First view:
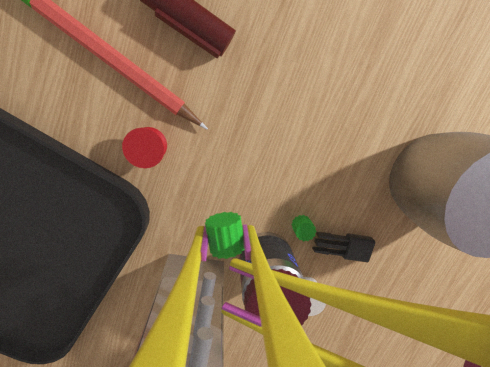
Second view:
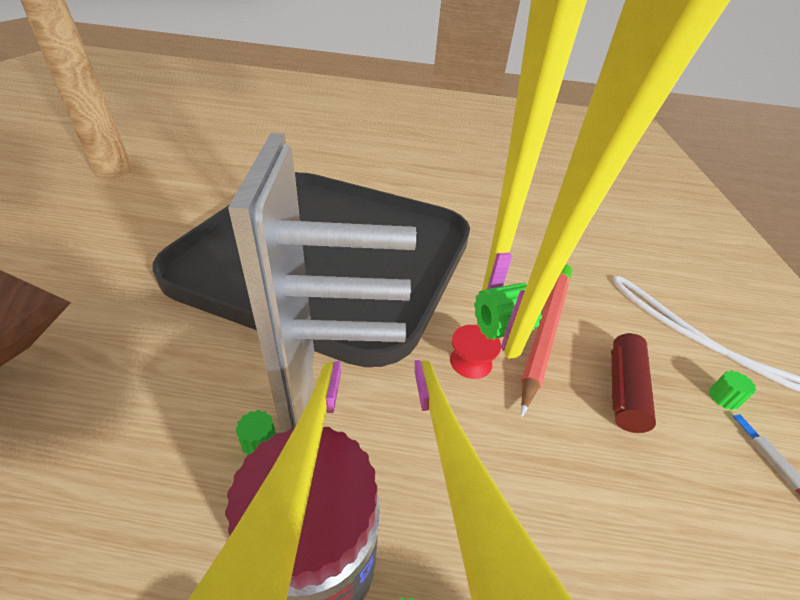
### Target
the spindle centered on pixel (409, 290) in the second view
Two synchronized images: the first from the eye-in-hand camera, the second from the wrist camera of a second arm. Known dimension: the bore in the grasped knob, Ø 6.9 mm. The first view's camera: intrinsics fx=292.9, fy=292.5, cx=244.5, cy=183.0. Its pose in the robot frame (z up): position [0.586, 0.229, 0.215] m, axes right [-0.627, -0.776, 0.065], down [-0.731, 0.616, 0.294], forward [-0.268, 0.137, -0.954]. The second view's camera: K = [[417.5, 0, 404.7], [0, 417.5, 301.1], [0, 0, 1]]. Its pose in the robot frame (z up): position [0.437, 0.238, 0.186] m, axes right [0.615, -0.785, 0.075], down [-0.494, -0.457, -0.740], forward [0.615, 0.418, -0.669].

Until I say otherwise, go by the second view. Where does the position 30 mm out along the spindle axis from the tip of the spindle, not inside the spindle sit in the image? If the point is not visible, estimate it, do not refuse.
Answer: (502, 293)

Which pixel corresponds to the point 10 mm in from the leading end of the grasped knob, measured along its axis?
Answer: (513, 309)

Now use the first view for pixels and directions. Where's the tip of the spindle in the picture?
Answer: (208, 300)

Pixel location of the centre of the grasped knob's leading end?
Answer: (227, 249)

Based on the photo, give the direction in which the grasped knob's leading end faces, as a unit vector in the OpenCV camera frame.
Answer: [0.12, 0.94, 0.31]

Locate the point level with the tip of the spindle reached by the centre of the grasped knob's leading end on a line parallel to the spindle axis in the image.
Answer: (218, 294)

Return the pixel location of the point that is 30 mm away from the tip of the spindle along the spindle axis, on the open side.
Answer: (219, 243)

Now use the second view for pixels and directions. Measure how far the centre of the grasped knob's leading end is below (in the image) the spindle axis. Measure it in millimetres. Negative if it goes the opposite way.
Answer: 7

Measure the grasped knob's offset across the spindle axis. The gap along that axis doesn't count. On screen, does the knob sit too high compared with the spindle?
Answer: No

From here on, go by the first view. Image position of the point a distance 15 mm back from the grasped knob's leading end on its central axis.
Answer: (222, 219)

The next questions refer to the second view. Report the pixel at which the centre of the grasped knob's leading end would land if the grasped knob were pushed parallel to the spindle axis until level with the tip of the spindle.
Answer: (408, 312)

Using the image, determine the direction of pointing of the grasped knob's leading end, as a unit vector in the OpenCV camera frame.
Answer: [-0.94, 0.18, -0.29]

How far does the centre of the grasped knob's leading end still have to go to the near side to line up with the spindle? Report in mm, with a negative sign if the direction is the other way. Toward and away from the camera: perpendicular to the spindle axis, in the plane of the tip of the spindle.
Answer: 0

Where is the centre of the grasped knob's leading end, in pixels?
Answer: (486, 315)

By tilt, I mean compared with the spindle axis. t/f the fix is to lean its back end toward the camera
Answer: true

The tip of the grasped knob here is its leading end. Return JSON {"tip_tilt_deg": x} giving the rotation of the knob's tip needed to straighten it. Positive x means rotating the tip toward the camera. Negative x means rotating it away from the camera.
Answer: {"tip_tilt_deg": -13.3}

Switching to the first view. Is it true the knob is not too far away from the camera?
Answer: No

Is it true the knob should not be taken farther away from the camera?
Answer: Yes

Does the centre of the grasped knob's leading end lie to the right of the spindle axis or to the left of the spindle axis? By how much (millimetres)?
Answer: right, 4 mm

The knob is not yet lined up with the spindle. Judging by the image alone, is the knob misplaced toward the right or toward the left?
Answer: Toward the right
